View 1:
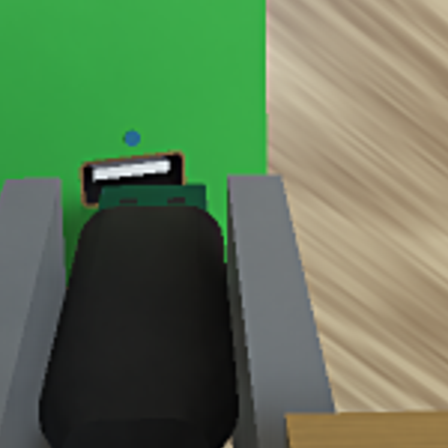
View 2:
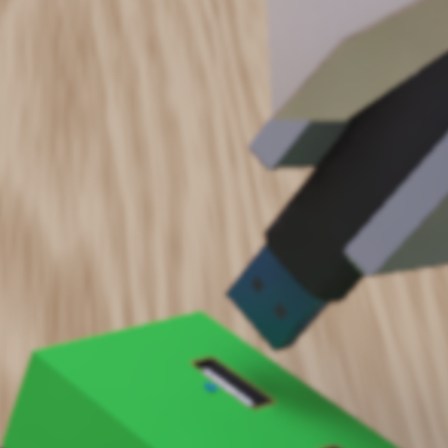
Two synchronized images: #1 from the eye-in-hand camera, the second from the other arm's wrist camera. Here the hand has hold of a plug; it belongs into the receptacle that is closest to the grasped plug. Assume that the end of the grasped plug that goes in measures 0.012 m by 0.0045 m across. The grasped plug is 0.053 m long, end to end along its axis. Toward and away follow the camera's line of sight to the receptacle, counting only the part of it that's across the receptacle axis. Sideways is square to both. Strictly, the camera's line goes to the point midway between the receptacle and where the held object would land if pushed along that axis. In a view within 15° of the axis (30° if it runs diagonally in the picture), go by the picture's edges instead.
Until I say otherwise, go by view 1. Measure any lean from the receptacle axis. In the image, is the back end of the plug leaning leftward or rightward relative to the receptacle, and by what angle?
Leftward, 16.7°
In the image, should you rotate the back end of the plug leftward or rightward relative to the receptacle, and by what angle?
Rightward, 16.7°
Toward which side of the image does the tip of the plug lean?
Right
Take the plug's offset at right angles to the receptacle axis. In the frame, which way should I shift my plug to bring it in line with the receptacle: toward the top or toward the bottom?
bottom
